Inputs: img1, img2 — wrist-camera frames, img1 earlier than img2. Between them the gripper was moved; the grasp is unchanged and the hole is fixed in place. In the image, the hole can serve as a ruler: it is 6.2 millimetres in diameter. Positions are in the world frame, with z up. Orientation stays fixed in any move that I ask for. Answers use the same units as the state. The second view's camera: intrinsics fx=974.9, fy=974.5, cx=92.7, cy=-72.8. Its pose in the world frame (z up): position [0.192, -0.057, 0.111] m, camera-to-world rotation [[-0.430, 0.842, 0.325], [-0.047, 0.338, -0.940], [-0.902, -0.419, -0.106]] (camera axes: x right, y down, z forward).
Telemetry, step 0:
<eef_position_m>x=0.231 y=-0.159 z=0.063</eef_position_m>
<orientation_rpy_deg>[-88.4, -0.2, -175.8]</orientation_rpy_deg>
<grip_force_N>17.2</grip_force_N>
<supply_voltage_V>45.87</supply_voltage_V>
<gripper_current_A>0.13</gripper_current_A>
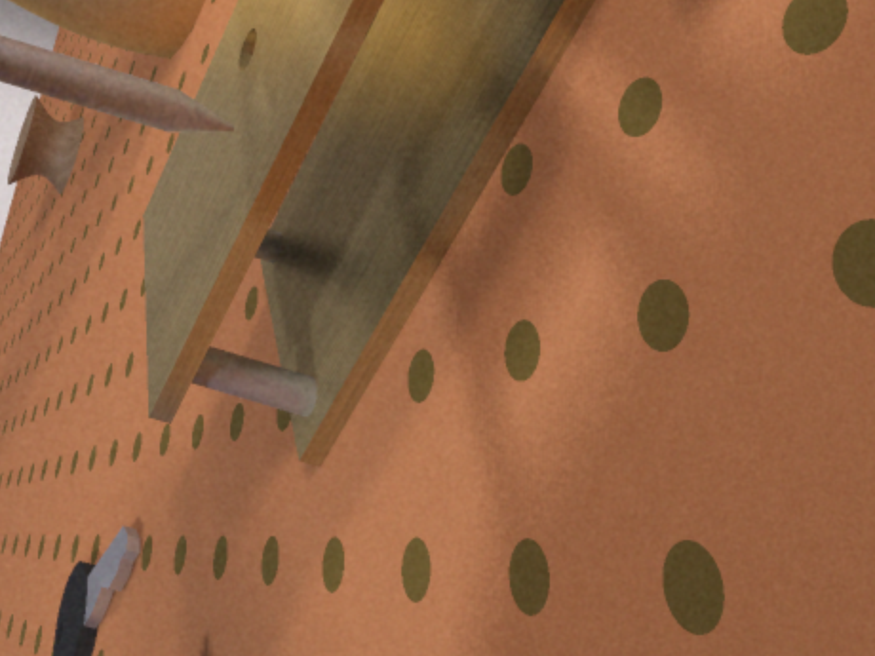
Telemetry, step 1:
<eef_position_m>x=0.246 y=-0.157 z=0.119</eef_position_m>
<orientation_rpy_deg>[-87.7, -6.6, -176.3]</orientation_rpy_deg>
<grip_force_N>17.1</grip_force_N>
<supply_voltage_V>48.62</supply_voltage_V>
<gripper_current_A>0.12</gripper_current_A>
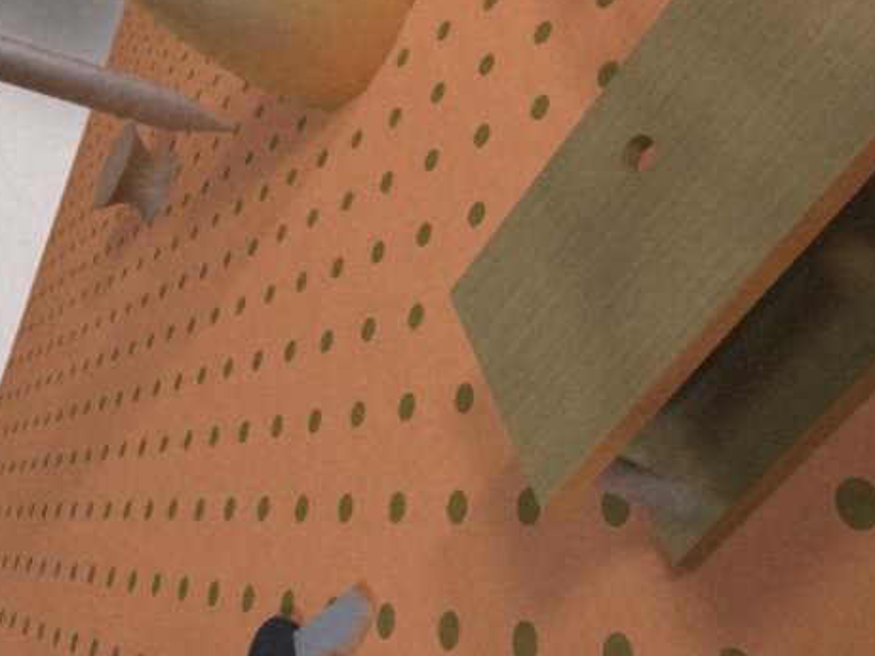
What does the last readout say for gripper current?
0.12 A

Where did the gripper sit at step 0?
x=0.231 y=-0.159 z=0.063

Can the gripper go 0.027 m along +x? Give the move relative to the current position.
x=0.027 y=0.000 z=0.000
